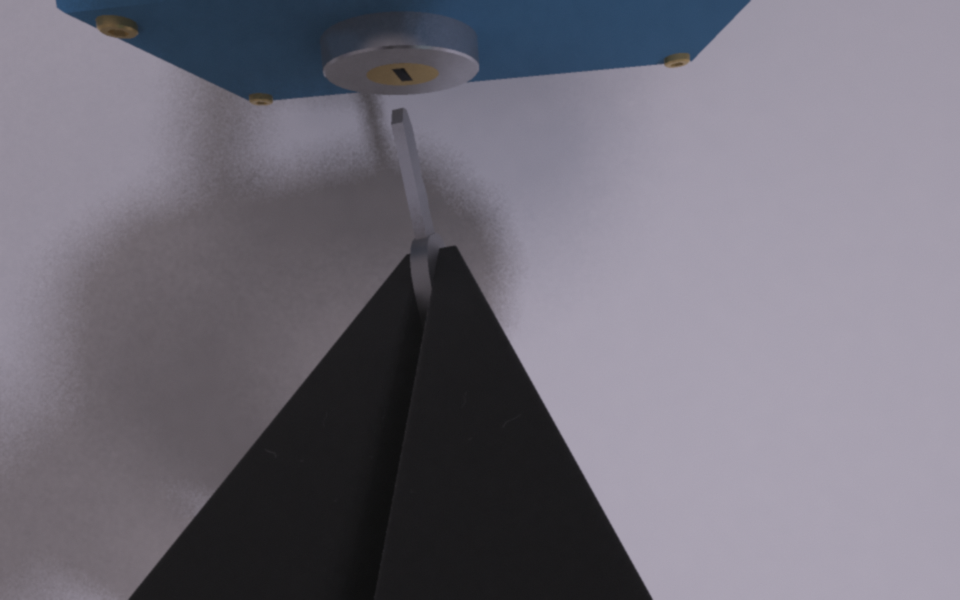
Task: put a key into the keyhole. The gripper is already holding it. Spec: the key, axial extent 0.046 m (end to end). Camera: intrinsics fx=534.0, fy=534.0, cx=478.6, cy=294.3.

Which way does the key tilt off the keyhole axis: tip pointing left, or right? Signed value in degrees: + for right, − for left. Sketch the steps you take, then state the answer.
Tip at (399, 109)
30 mm back along its center line: (432, 266)
If it were straight, that would be at (412, 269)
The difference has a component of 20.3 px right
At about 5.15 px/mm, that's 20.3 / 5.15 = 3.9 mm
Its back end leans asin(3.9 / 30) = 7° that way, so its tip points left
Answer: -7
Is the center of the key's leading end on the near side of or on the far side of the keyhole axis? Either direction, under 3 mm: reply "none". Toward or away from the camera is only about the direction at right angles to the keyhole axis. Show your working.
Tip at (399, 109), keyhole at (402, 74)
Gap along the axis ≈ 8.6 mm
Pushed straight in, it lands at (395, 62)
Its miss has a component of 13.0 px to the near side
Scale that way ≈ 1.64 px/mm
Offset = 13.0 / 1.64 = 7.9 mm
Answer: Near side
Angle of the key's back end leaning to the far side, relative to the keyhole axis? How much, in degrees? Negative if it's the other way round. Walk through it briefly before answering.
If it were straight, the key would be seen about 77° from end-on
It's seen about 79° from end-on
Its back end leans 79 - 77 = 2° to the far side, so its tip points to the near side
Answer: 2
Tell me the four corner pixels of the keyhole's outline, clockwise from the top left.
(391, 68), (403, 67), (413, 80), (401, 81)
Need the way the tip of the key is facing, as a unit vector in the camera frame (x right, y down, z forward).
[-0.19, -0.97, -0.17]
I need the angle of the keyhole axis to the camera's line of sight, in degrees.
74
